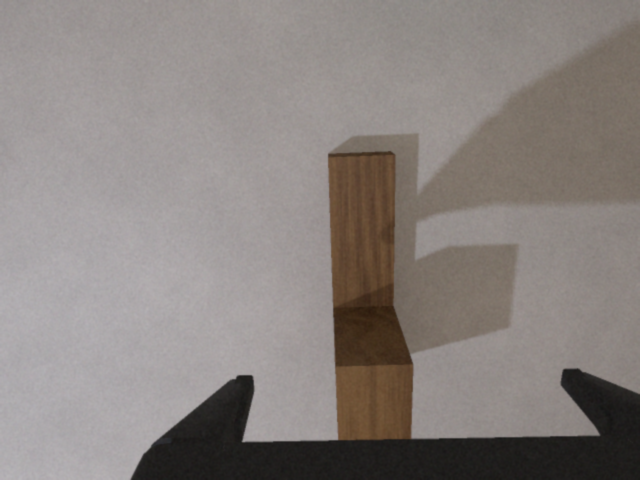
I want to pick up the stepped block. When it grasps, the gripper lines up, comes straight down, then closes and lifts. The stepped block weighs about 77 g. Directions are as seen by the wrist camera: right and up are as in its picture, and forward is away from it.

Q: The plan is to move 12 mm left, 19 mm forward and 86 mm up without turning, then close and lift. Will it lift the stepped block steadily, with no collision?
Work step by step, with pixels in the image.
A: Open fingertips: [230, 154] and [502, 146]
Their height above the table: 42 mm
Way in: clear.
Between the pads: nothing. They close 80 mm to the side of it.
Answer: No.
